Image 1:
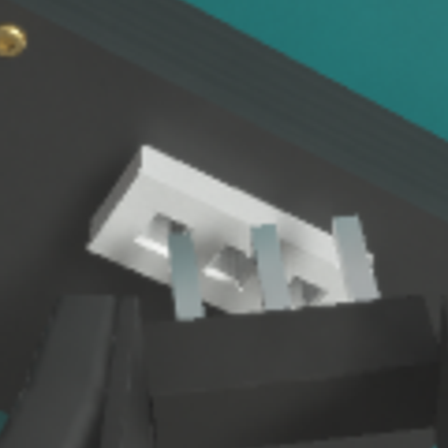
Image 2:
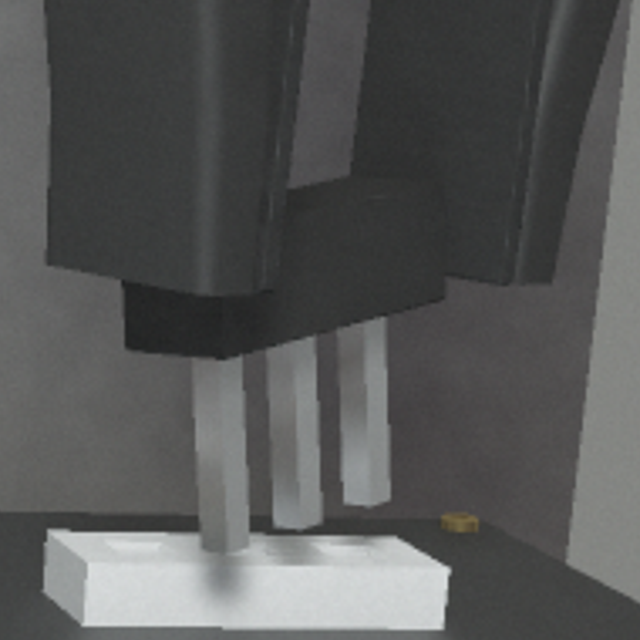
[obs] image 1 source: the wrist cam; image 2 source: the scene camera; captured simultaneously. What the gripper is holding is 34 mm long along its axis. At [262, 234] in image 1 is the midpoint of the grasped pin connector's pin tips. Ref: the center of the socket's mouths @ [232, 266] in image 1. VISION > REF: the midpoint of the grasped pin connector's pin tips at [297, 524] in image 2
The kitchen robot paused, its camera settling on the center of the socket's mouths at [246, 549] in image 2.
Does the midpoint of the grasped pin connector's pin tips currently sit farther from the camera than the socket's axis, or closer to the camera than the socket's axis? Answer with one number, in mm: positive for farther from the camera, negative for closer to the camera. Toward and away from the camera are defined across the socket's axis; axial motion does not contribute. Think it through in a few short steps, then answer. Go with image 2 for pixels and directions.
Image 2: leading end at [297, 524], socket at [246, 549]
Image 1: leading end at [262, 234], socket at [232, 266]
Let g be the gap along the axis, d the offset away from image 2's camera, and s the offset to the right in image 2
s ≈ 5.2 mm
In image 2 it looks 3.0 mm out along the axis: 0.98 g + 0.19 d = 3.0
In image 1 it looks 4.3 mm across the axis (right is positive): -0.77 d - 0.64 s = 4.3
Solving: g = 5.0 mm, d = -9.9 mm
=> -9.9
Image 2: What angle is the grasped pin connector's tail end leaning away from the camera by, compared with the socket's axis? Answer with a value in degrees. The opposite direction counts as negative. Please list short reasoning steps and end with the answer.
If it were straight, the grasped pin connector would be seen about 79° from end-on
It's seen about 77° from end-on
Its tail end leans 79 - 77 = 2° closer to the camera, so its leading end points farther from the camera
=> -2
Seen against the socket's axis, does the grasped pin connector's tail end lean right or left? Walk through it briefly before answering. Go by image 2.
Leading end at [297, 524]
30 mm back along its center line: [286, 239]
If it were straight, that would be at [324, 238]
The difference has a component of 38.0 px left
At about 9.75 px/mm, that's 38.0 / 9.75 = 3.9 mm
Its tail end leans asin(3.9 / 30) = 7° that way, so its leading end points right
=> Left
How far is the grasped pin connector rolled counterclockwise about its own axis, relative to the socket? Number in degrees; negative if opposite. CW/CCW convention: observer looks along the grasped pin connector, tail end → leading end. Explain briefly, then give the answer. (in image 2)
Across its leading end, its midline runs from [284, 522] to [311, 526]
Matched to the socket, that would run from [292, 521] to [303, 528]
So it's rolled about 33° counterclockwise
=> 33
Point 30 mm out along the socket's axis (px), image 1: [232, 408]
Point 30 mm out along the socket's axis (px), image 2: [271, 272]
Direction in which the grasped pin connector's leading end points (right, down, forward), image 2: [0.07, 0.95, 0.31]
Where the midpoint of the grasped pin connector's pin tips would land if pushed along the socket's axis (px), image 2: [293, 571]
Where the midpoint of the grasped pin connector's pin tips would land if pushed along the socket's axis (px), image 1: [262, 212]
